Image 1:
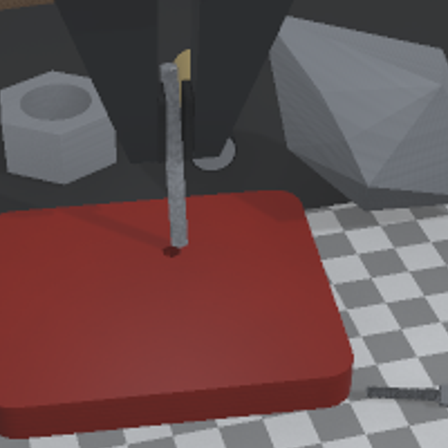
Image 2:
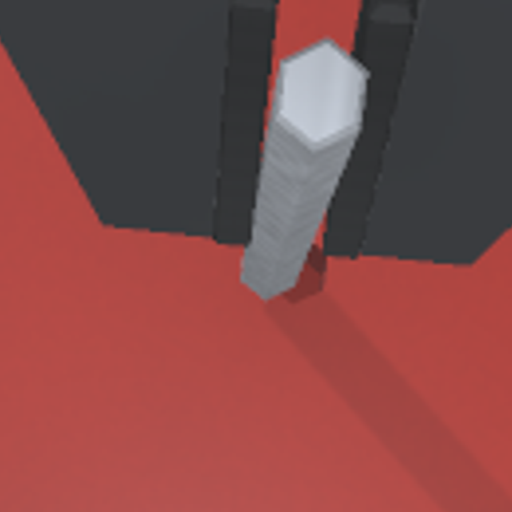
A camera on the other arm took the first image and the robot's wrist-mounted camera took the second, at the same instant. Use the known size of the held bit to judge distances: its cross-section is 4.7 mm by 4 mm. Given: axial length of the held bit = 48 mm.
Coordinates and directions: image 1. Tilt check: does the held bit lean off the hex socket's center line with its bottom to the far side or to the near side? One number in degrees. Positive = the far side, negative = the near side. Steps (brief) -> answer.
Bottom at (179, 243)
30 mm back along its center line: (172, 136)
If it were straight, that would be at (177, 143)
The difference has a component of 7.8 px to the far side
At about 2.24 px/mm, that's 7.8 / 2.24 = 3.5 mm
Its top leans asin(3.5 / 30) = 7° that way, so its bottom points to the near side
Answer: -7
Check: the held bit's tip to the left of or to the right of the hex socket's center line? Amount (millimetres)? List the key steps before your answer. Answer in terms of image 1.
Bottom at (179, 243), hex socket at (171, 251)
Gap along the axis ≈ 1.8 mm
Pushed straight in, it lands at (179, 249)
Its miss has a component of 8.1 px right
Scale that way ≈ 3.92 px/mm
Offset = 8.1 / 3.92 = 2.1 mm
Answer: Right, 2.1 mm
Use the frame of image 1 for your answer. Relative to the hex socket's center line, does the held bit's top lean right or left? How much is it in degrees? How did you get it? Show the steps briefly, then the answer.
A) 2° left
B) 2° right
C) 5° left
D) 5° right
Bottom at (179, 243)
30 mm back along its center line: (172, 136)
If it were straight, that would be at (177, 143)
The difference has a component of 4.0 px left
At about 4.17 px/mm, that's 4.0 / 4.17 = 1.0 mm
Its top leans asin(1.0 / 30) = 2° that way, so its bottom points right
Answer: A
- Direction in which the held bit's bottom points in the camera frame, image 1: [0.04, 0.84, 0.54]
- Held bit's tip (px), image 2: (269, 267)
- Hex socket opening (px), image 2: (297, 269)
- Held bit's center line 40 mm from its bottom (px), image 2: (308, 136)
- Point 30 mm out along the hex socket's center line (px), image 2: (330, 114)
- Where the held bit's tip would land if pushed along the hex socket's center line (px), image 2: (268, 274)
